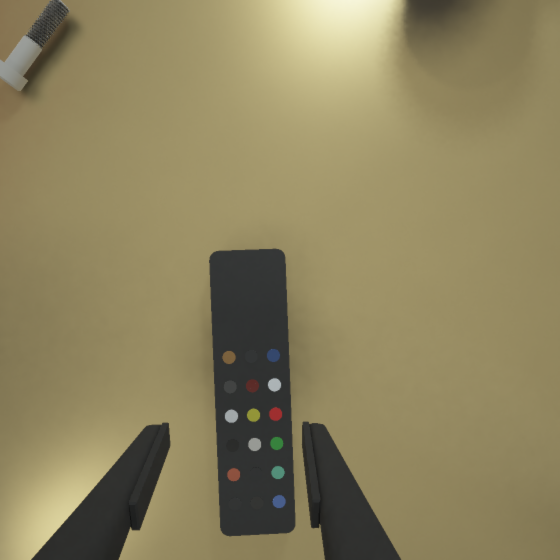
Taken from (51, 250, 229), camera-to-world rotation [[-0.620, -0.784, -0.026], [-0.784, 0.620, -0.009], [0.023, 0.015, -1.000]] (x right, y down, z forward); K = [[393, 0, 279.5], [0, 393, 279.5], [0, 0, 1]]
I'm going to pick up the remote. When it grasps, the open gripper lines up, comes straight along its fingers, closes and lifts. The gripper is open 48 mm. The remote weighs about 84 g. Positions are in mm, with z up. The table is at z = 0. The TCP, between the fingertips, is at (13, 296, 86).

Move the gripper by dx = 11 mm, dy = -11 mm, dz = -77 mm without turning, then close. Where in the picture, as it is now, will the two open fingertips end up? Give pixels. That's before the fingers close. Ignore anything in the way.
(208, 349) and (294, 349)

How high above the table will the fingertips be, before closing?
9 mm

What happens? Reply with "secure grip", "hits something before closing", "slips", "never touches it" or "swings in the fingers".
secure grip
